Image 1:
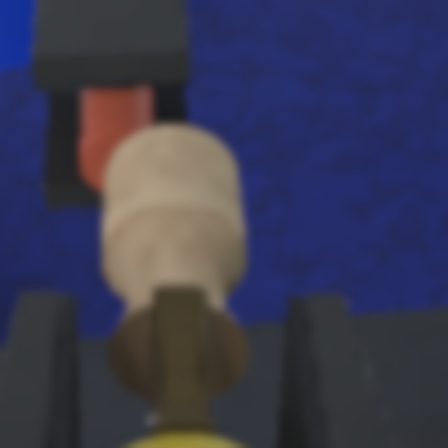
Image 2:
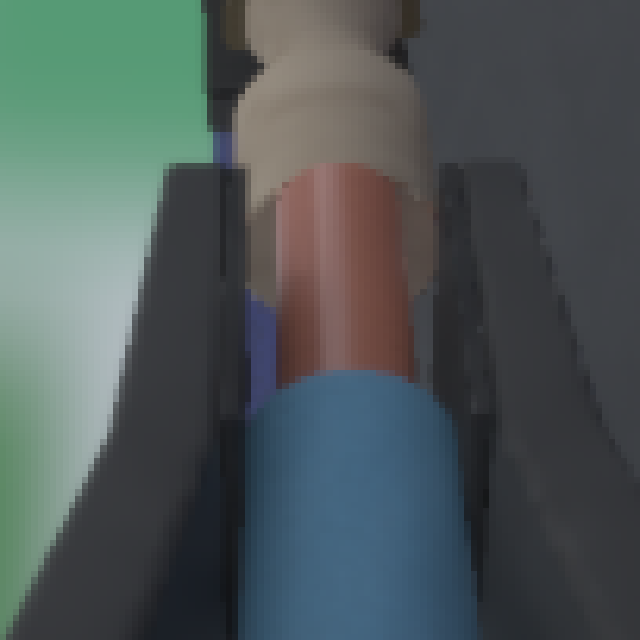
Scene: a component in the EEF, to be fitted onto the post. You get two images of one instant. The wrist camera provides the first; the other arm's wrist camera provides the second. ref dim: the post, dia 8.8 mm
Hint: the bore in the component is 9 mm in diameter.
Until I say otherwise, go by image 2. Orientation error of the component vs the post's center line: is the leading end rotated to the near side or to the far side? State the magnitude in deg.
1° to the far side
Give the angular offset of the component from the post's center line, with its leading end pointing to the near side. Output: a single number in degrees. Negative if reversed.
-1
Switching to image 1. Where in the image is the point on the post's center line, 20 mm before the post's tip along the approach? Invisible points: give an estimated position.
(119, 285)
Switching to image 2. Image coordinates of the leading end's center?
(340, 252)
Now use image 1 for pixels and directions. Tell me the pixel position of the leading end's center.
(171, 178)
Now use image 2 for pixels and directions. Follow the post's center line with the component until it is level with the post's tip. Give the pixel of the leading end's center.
(342, 277)
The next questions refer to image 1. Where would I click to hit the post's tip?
(118, 164)
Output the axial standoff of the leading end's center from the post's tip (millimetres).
2.5
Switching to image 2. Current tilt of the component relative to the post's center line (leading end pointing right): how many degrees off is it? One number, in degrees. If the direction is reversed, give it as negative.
1
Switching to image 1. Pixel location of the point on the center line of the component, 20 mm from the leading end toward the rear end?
(176, 299)
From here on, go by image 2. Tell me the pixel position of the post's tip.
(338, 211)
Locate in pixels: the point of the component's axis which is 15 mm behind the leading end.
(330, 115)
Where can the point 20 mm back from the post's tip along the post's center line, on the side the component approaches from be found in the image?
(330, 36)
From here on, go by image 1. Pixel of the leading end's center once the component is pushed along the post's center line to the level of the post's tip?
(170, 164)
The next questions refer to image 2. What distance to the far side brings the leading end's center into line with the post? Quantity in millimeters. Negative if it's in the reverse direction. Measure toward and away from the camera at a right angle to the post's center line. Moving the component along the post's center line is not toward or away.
-6.1
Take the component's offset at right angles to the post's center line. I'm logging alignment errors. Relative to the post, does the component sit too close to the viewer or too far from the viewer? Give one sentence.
It sits too far from the viewer.
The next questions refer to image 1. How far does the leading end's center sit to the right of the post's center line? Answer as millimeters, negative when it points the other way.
6.1
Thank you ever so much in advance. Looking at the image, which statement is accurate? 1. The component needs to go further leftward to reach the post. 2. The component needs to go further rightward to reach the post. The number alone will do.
1
